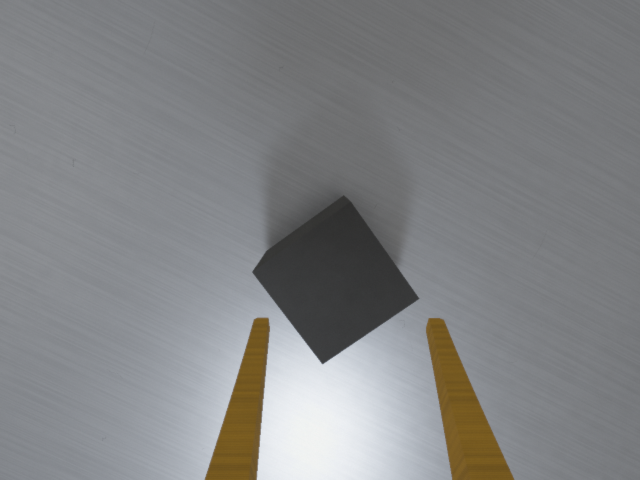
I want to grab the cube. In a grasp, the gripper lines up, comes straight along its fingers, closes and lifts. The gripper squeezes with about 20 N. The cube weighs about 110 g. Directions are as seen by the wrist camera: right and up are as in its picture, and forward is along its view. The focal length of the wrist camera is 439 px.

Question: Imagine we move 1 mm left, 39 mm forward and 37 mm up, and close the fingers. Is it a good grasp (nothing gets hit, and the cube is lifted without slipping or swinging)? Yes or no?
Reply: No

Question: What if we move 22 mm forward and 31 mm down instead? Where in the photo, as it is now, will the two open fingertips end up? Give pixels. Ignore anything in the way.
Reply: (275, 390) and (413, 391)

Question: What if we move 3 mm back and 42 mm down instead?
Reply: (268, 453) and (429, 453)

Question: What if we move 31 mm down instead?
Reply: (269, 414) and (427, 415)

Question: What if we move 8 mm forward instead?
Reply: (271, 318) and (421, 318)
